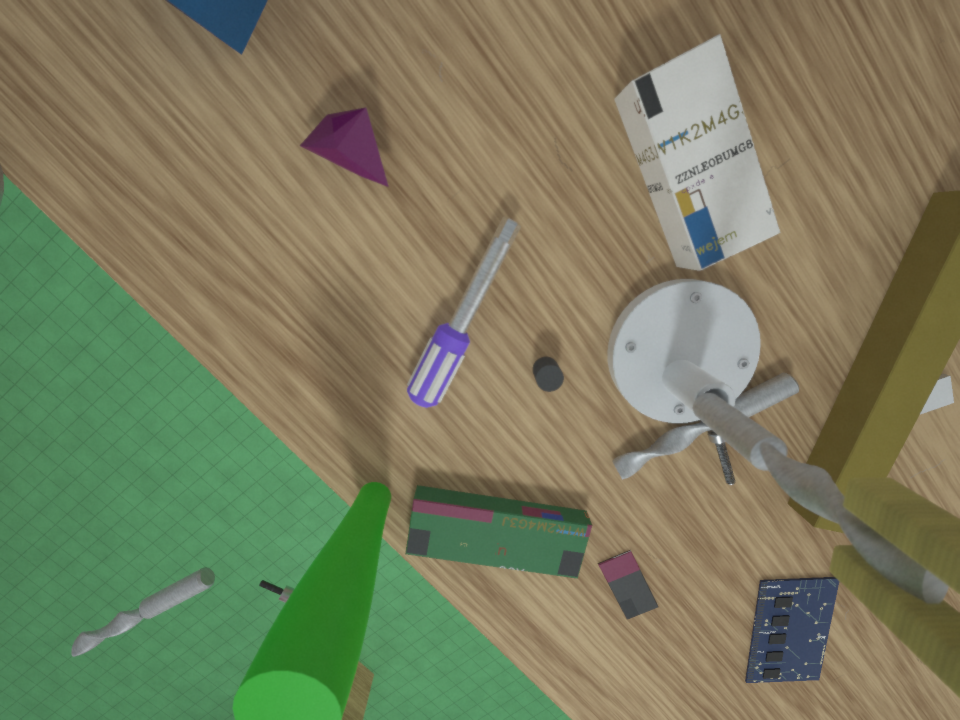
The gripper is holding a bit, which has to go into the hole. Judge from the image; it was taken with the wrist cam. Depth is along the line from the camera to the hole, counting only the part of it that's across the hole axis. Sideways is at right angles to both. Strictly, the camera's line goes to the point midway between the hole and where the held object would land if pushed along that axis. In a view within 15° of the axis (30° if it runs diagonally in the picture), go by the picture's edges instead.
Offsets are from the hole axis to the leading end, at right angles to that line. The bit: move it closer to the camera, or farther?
Farther

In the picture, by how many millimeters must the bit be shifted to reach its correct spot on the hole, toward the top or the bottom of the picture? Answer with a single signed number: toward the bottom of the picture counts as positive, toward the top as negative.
-3.3 mm

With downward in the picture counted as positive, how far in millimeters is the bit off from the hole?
+3.3 mm

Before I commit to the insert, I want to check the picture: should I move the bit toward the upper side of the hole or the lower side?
Move it toward the upper side in the picture.
